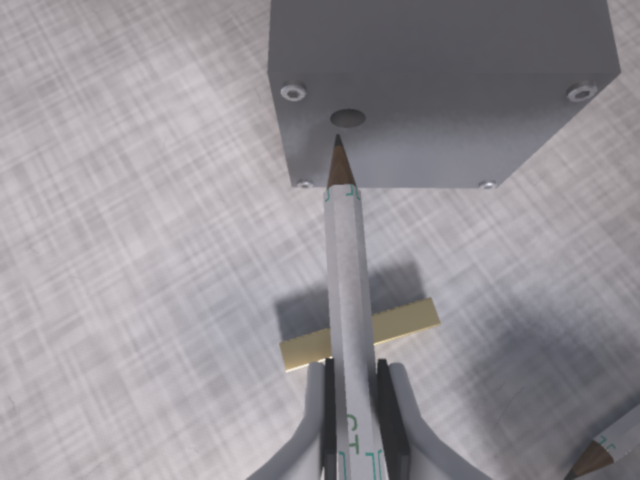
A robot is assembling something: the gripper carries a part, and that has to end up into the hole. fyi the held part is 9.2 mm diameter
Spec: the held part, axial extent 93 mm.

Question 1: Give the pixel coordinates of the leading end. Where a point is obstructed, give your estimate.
(337, 134)

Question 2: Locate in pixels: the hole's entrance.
(347, 118)

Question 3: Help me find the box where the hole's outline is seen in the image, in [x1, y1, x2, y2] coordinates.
[330, 108, 365, 127]

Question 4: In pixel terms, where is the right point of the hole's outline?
(365, 118)

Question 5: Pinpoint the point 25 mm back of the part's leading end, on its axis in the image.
(344, 226)

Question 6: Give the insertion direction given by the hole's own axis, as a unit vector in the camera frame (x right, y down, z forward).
[0.01, -0.97, 0.25]

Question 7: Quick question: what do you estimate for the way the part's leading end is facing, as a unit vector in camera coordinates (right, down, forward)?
[-0.05, -0.95, 0.32]

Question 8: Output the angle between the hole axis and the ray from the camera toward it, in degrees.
59

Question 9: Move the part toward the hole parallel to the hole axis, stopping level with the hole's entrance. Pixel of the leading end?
(337, 110)

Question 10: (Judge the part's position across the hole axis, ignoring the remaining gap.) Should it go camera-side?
No.

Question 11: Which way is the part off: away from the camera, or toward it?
toward

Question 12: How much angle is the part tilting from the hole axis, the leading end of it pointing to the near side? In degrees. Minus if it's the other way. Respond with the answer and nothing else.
-4

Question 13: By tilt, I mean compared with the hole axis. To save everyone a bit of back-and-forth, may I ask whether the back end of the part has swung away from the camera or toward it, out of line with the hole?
Toward

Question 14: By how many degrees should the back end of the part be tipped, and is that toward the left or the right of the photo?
4°, toward the left.
